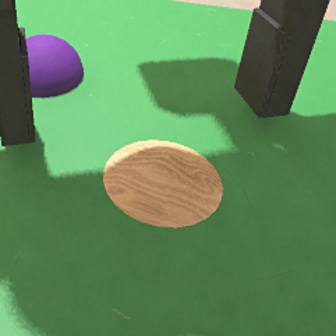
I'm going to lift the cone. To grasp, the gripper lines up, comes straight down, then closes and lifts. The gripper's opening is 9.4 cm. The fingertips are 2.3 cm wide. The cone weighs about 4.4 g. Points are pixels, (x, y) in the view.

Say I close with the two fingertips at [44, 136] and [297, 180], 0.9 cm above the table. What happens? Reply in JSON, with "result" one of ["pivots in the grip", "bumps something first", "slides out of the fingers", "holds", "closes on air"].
{"result": "slides out of the fingers"}
